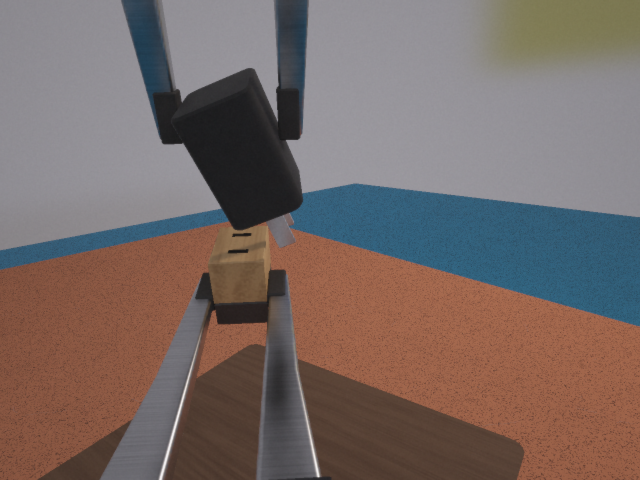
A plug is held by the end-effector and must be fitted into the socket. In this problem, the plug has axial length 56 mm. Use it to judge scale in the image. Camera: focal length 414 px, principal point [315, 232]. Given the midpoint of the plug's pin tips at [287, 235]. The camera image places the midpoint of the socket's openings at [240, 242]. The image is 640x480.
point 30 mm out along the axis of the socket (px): [231, 167]
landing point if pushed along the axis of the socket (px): [287, 244]
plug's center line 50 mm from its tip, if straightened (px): [279, 96]
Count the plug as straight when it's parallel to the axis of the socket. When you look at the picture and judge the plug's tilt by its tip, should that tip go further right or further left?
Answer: The tip should go further left.
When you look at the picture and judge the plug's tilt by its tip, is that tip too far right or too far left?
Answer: The tip is too far right.
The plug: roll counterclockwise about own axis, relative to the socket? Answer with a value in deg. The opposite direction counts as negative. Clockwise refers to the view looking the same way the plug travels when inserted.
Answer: 2
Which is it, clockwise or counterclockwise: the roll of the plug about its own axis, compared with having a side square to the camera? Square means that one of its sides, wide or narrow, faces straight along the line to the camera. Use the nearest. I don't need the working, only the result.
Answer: clockwise
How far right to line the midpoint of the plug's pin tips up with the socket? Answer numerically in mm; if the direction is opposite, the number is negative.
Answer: -17.9
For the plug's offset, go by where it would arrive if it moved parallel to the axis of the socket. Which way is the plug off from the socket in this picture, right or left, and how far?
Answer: Right, 17.9 mm
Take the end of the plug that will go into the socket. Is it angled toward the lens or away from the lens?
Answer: Away from the lens
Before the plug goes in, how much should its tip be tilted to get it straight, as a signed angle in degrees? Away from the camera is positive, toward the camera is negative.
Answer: -3°
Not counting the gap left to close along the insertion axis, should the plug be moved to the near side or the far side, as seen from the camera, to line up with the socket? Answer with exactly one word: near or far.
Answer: far
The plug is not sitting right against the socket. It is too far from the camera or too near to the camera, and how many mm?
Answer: Too near to the camera, by 4.5 mm.
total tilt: 21°
